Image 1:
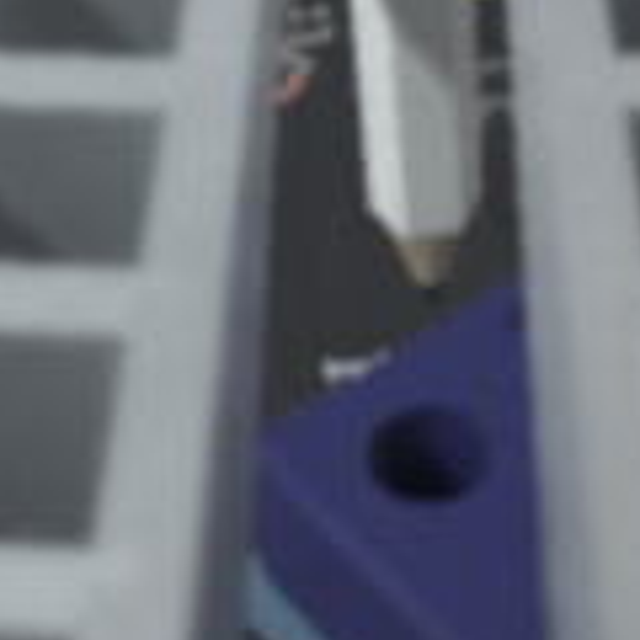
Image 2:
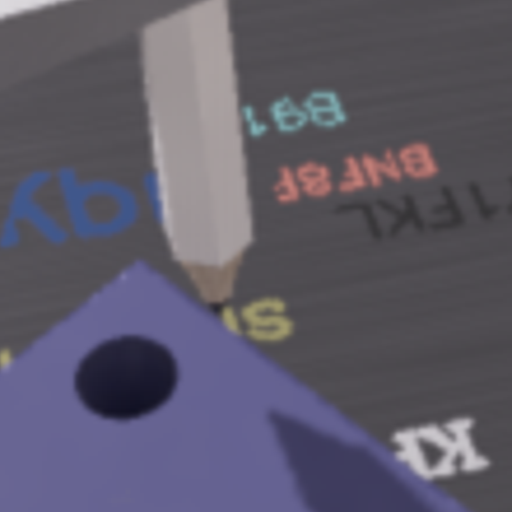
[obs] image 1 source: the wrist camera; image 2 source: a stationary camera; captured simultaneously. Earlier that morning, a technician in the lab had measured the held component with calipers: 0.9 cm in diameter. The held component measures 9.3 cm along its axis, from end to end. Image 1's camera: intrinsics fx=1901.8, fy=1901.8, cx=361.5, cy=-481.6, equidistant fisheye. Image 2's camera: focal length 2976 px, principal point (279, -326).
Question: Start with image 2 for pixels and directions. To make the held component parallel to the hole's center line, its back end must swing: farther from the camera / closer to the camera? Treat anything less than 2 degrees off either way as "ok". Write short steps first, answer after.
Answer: Leading end at (218, 311)
30 mm back along its center line: (192, 104)
If it were straight, that would be at (192, 104)
The difference has a component of 0.0 px farther from the camera
At about 7.73 px/mm, that's 0.0 / 7.73 = 0.0 mm
Its back end leans asin(0.0 / 30) = 0° that way
So: ok
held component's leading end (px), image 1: (432, 296)
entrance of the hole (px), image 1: (429, 454)
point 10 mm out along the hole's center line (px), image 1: (424, 381)
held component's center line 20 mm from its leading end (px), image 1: (421, 127)
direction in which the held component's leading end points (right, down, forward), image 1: [0.07, 0.91, 0.41]
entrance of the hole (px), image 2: (126, 377)
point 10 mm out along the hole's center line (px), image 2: (116, 313)
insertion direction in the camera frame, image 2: [0.07, 0.78, 0.62]
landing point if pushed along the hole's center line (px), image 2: (226, 369)
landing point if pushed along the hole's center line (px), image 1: (437, 363)

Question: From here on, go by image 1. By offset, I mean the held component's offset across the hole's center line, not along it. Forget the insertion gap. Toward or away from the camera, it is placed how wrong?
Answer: Too far away from the camera
